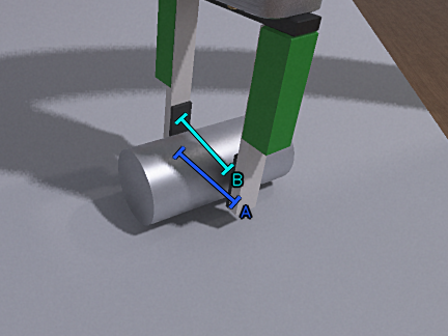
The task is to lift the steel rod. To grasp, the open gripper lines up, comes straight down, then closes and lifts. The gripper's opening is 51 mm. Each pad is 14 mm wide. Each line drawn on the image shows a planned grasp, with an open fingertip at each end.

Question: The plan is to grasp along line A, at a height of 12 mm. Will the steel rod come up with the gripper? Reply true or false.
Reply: true
